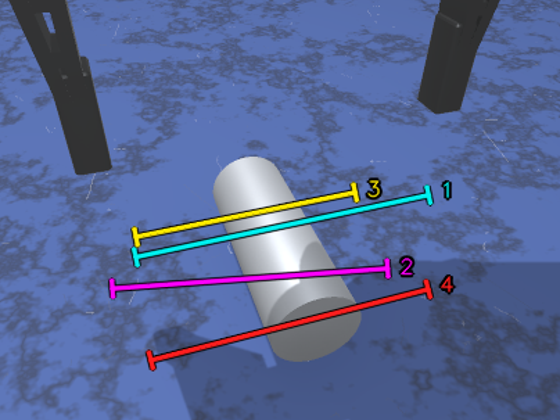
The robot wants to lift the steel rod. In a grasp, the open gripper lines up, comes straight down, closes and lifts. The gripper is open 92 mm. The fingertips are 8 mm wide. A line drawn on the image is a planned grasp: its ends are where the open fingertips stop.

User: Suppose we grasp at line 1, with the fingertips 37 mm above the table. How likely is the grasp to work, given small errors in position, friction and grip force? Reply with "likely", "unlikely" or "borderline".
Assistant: unlikely
